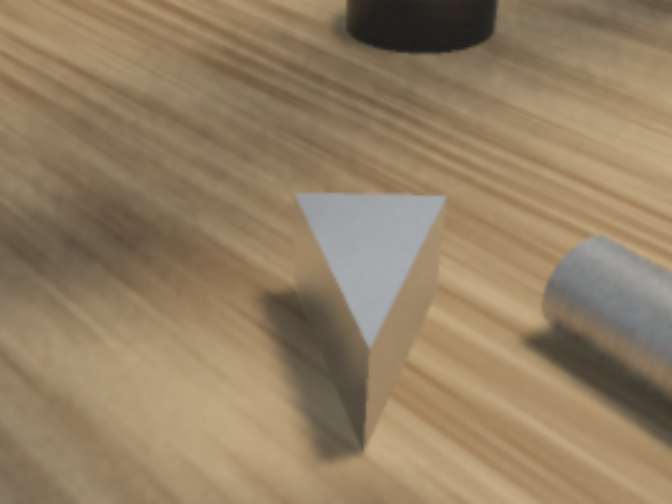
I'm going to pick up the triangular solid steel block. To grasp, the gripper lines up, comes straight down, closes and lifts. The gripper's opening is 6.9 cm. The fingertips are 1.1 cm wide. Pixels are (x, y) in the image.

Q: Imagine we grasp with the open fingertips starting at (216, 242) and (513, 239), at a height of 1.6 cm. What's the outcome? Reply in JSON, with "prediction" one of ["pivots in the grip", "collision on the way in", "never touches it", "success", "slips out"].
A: {"prediction": "success"}
